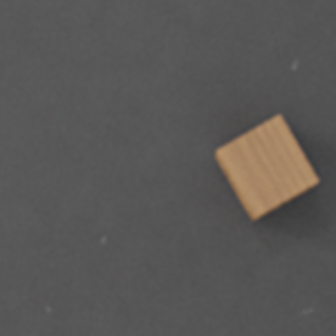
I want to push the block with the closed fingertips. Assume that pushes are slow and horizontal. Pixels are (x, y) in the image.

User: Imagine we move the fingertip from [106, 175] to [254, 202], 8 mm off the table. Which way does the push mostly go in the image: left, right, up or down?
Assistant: right

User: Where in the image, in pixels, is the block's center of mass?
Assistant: [266, 168]

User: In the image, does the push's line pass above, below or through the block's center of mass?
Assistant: Below it

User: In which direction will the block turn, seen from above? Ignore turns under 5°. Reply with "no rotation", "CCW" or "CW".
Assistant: CCW
